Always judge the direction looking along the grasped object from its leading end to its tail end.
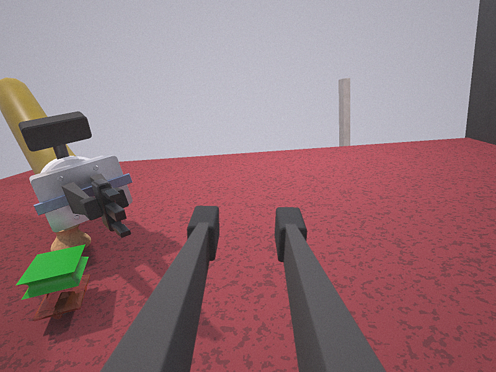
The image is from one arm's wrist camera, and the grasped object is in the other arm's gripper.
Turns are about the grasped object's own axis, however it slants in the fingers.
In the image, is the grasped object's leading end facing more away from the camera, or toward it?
Toward
